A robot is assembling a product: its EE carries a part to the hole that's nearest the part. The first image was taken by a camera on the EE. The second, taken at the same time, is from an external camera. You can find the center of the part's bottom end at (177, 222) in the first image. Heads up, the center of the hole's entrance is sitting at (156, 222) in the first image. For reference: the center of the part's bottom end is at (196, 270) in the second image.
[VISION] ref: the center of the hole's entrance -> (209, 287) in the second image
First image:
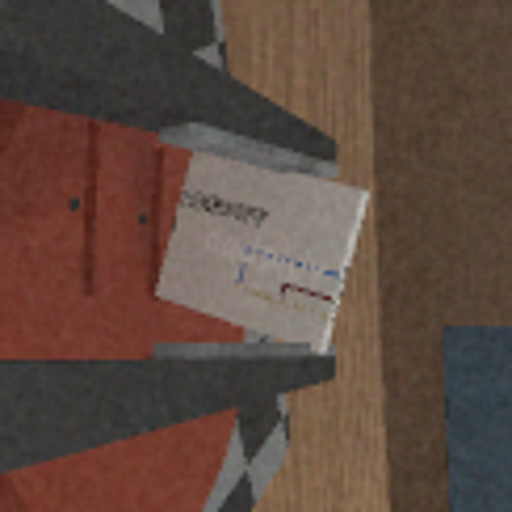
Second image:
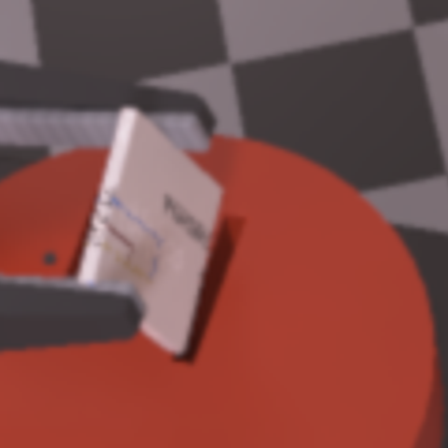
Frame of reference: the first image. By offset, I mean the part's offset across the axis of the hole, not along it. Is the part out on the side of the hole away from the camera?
No
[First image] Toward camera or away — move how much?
1.2 mm away from the camera.
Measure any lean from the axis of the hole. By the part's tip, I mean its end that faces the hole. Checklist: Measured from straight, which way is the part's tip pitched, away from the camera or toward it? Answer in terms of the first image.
The tip is pitched 11° away from the camera.
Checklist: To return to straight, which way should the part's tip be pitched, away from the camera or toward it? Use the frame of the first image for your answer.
The tip should be pitched 11° toward the camera.
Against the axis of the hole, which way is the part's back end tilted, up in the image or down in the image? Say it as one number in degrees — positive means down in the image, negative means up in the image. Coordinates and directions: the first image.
+15
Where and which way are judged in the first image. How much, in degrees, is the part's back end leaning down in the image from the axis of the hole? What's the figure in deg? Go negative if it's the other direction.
+15
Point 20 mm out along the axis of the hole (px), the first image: (267, 216)
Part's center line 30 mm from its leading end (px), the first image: (333, 268)
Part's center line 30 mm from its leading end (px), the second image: (113, 199)
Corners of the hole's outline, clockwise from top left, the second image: (225, 213), (246, 216), (193, 364), (171, 360)
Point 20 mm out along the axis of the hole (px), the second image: (188, 207)
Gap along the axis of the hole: 4.6 mm
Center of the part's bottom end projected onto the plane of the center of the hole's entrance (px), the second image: (201, 287)
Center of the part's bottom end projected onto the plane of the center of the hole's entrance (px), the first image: (153, 223)
